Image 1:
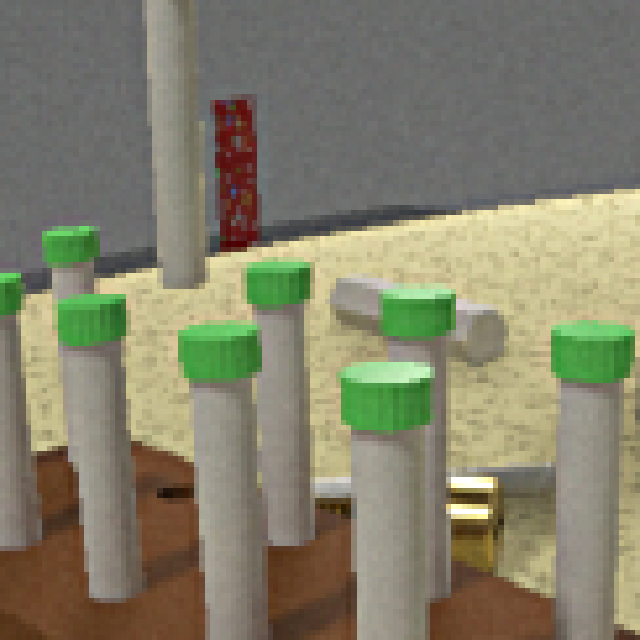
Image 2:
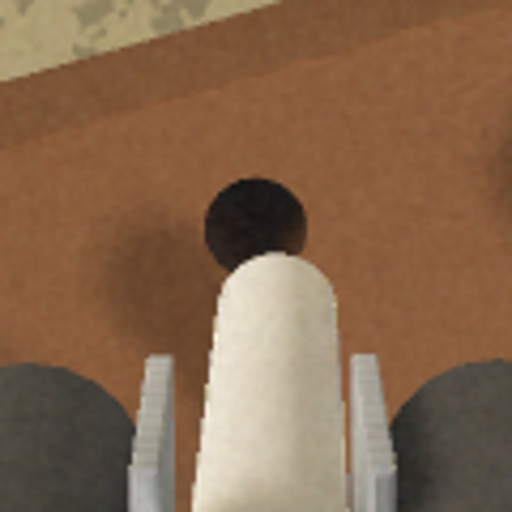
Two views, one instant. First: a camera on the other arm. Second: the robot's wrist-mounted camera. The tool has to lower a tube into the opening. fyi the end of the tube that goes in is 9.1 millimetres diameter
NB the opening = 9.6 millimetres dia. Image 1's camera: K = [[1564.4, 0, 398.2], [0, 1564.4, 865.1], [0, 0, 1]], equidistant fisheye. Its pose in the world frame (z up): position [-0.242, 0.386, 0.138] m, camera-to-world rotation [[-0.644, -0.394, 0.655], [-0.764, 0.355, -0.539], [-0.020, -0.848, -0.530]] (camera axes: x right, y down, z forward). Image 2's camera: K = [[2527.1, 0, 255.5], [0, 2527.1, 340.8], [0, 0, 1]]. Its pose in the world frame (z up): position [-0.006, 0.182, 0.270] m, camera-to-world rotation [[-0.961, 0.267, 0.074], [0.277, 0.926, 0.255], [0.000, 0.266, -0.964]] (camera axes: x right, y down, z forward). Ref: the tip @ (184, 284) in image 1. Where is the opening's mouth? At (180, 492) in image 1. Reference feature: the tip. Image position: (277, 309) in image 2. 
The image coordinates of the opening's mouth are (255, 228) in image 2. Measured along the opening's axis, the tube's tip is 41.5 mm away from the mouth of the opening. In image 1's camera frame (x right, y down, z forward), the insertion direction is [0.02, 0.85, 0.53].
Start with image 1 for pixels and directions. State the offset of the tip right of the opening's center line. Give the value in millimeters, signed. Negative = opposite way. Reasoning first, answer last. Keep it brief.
Tip at (184, 284), opening at (180, 492)
Gap along the axis ≈ 41.5 mm
Pushed straight in, it lands at (198, 492)
Its miss has a component of 18.0 px right
Scale that way ≈ 5.11 px/mm
Offset = 18.0 / 5.11 = 3.5 mm
So: 3.5
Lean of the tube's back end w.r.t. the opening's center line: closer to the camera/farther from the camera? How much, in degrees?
Farther, 1°
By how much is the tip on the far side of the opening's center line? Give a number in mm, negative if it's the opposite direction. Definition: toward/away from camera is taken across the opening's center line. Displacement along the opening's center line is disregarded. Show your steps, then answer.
Image 1: tip at (184, 284), opening at (180, 492)
Image 2: tip at (277, 309), opening at (255, 228)
Let g be the gap along the axis, d the offset away from image 1's camera, and s the offset to the right in image 1
s ≈ 3.5 mm
In image 1 it looks 39.3 mm out along the axis: 0.95 g + 0.31 d = 39.3
In image 2 it looks 1.6 mm across the axis (right is positive): -0.96 d + 0.27 s = 1.6
Solving: g = 41.6 mm, d = -0.7 mm
So: -0.7
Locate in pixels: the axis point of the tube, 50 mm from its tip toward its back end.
(170, 21)
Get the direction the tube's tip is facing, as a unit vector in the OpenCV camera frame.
[0.02, 0.86, 0.51]
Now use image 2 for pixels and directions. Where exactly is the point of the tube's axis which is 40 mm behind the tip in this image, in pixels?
(271, 469)
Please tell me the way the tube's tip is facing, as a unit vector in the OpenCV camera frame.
[0.02, -0.26, 0.97]
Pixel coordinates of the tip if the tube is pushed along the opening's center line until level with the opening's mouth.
(273, 194)
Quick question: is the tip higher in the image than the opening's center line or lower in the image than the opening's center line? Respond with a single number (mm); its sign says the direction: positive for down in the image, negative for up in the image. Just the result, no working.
-3.2
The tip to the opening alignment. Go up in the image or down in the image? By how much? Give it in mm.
Down, 3.2 mm
